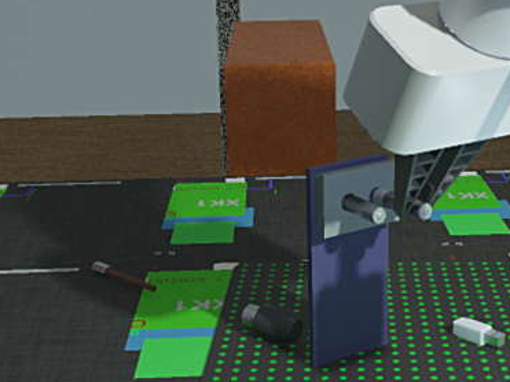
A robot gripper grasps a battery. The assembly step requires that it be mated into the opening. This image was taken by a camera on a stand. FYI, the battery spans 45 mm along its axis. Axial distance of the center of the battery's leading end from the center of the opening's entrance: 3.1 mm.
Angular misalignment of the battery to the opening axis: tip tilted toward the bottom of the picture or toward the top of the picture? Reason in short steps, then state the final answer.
Tip at [379, 196]
30 mm back along its center line: [410, 206]
If it were straight, that would be at [409, 208]
The difference has a component of 2.2 px toward the top of the picture
At about 1.69 px/mm, that's 2.2 / 1.69 = 1.3 mm
Its back end leans asin(1.3 / 30) = 2° that way, so its tip points toward the bottom of the picture
Answer: down
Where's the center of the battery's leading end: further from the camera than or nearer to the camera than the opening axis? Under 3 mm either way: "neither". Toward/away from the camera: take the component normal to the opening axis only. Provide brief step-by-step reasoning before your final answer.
Tip at [379, 196], opening at [376, 196]
Gap along the axis ≈ 3.1 mm
Pushed straight in, it lands at [376, 195]
Its miss has a component of 0.7 px nearer to the camera
Scale that way ≈ 1.23 px/mm
Offset = 0.7 / 1.23 = 0.6 mm
Answer: neither
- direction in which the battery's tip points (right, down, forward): [-0.58, -0.19, 0.79]
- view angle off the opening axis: 40 deg
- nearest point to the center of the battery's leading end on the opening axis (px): [379, 197]
